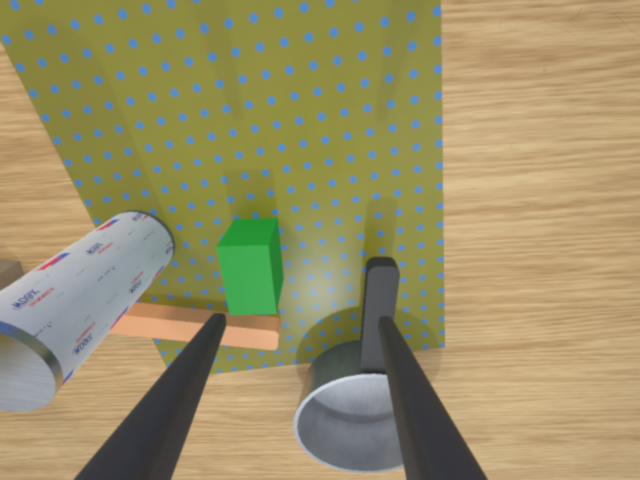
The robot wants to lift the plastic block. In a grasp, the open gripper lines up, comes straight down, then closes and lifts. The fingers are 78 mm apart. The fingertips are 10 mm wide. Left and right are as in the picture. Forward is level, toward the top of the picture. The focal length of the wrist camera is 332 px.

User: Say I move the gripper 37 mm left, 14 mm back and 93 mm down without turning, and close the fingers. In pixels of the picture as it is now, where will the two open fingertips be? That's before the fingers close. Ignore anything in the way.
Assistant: (213, 255) and (313, 256)

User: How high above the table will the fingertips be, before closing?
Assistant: 11 mm

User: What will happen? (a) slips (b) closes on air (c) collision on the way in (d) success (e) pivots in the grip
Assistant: d

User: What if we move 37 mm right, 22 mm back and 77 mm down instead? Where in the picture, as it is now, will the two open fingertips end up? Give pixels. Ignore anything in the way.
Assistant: (307, 276) and (411, 278)

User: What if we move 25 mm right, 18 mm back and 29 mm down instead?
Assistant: (283, 311) and (410, 314)

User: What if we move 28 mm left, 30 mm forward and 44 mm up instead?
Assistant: (104, 331) and (322, 335)

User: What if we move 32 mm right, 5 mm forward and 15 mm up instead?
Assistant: (284, 332) and (453, 335)

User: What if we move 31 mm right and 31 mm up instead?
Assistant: (277, 367) and (461, 371)

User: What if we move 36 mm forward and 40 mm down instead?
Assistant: (237, 223) and (373, 225)

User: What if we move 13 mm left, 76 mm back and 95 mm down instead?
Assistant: (251, 317) and (341, 318)

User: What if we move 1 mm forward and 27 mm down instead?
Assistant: (238, 288) and (371, 290)
